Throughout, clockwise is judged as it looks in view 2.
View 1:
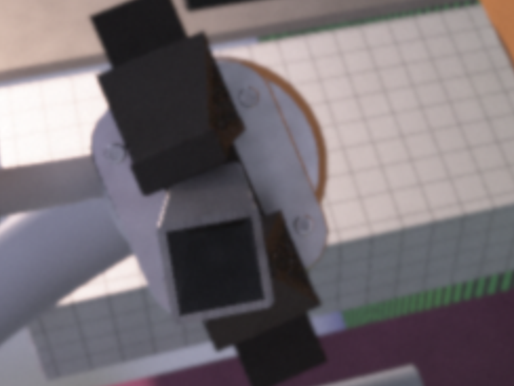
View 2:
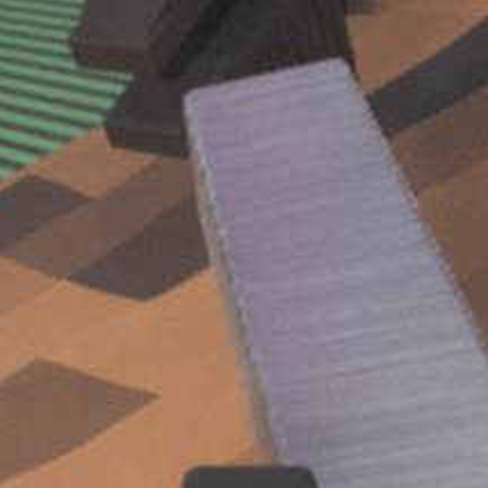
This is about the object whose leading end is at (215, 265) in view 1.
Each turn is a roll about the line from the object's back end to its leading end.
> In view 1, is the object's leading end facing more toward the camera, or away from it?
Toward

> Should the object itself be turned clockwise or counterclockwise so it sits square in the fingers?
Clockwise

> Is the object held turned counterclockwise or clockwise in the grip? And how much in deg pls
14 degrees counterclockwise
